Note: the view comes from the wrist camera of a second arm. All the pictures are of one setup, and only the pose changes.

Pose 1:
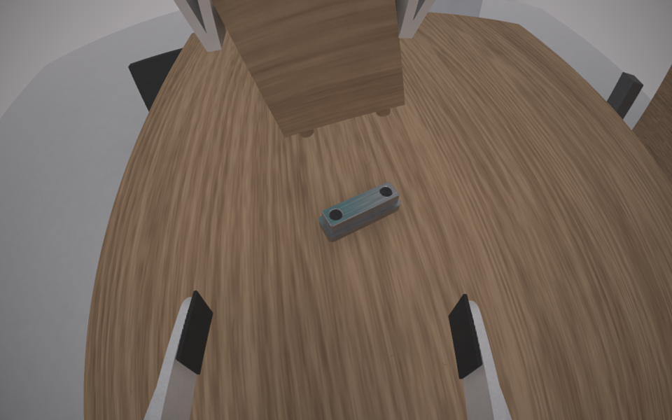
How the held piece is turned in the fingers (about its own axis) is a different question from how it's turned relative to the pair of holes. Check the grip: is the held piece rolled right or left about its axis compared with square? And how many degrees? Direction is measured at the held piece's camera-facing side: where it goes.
Right, 1 degree

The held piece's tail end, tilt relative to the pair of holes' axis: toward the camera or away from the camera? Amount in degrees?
Toward, 8 degrees

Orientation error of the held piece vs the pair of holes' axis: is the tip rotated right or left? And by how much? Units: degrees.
Right, 11 degrees

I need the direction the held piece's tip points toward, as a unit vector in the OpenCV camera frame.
[0.22, 0.45, 0.86]

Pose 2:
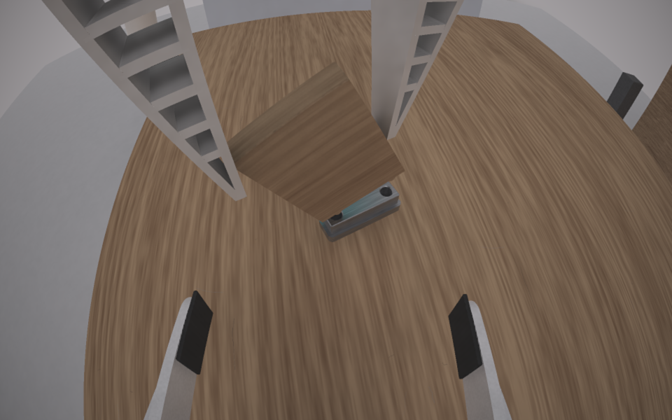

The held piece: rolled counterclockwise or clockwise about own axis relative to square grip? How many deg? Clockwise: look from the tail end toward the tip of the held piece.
Clockwise, 9 degrees

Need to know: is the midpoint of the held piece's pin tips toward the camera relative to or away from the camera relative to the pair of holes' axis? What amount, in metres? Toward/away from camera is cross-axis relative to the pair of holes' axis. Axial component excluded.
Toward, 0.0025 m

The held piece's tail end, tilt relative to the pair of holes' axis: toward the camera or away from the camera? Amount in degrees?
Toward, 17 degrees

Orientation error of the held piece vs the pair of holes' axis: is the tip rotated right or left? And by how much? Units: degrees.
Right, 24 degrees

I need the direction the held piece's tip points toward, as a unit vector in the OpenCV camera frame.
[0.44, 0.32, 0.84]

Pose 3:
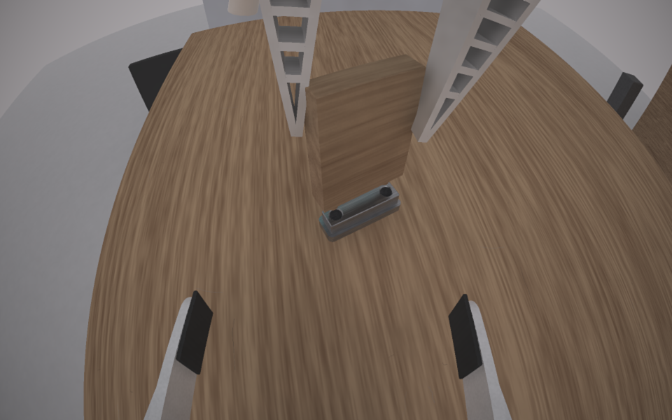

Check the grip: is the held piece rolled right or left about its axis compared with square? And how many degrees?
Right, 22 degrees

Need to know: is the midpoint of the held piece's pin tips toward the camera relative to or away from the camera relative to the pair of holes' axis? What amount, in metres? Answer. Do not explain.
Away, 0.0010 m

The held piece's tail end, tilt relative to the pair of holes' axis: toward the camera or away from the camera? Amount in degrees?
0 degrees

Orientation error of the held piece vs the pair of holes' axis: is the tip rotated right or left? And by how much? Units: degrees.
0 degrees

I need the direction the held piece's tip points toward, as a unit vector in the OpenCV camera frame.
[0.01, 0.57, 0.82]

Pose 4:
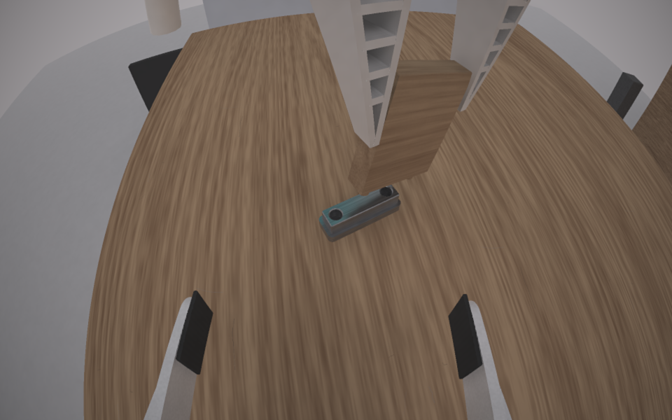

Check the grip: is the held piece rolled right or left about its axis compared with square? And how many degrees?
0 degrees

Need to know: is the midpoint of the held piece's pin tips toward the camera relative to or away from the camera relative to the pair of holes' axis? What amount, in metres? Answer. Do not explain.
Away, 0.0117 m

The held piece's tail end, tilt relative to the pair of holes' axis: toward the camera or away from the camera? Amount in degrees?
Away, 6 degrees

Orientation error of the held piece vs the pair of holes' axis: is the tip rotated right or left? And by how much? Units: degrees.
Left, 9 degrees

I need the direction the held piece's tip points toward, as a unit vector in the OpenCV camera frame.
[-0.16, 0.62, 0.77]

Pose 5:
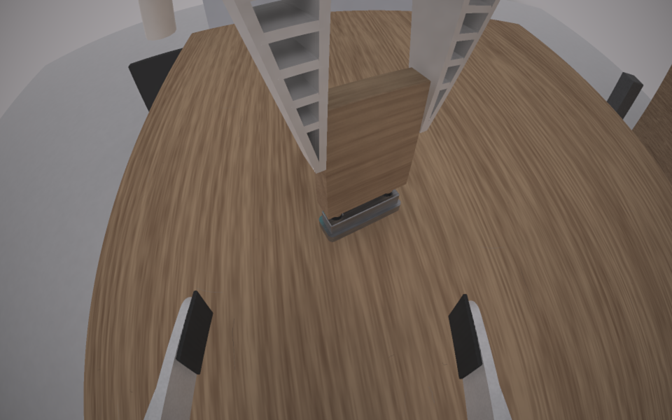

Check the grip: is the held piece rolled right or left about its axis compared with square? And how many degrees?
0 degrees

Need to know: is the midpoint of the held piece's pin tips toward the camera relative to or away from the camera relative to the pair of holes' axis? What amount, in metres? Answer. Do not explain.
Away, 0.0002 m

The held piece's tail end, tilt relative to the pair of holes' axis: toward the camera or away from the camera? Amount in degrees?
0 degrees

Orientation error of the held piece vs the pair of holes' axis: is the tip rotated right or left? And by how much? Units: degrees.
0 degrees

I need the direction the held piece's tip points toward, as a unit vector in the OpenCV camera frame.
[0.01, 0.57, 0.82]

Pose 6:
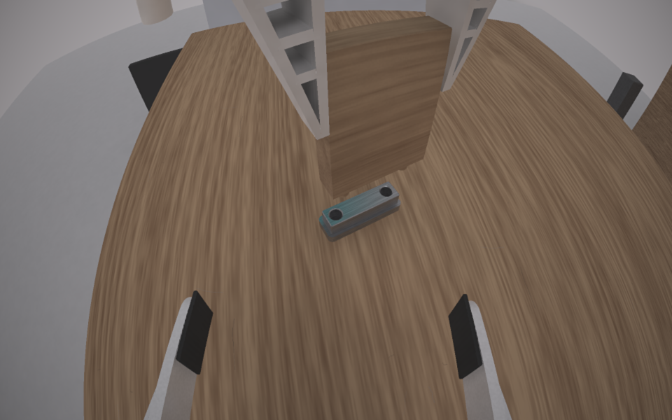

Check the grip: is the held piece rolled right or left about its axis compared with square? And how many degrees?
0 degrees

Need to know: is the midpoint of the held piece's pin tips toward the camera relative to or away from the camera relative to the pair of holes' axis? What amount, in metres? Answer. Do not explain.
Toward, 0.0057 m

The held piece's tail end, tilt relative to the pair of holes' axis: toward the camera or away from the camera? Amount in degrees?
Toward, 1 degree

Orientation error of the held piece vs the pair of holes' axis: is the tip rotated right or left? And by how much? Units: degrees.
Right, 1 degree

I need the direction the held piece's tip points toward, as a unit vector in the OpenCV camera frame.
[0.03, 0.56, 0.83]
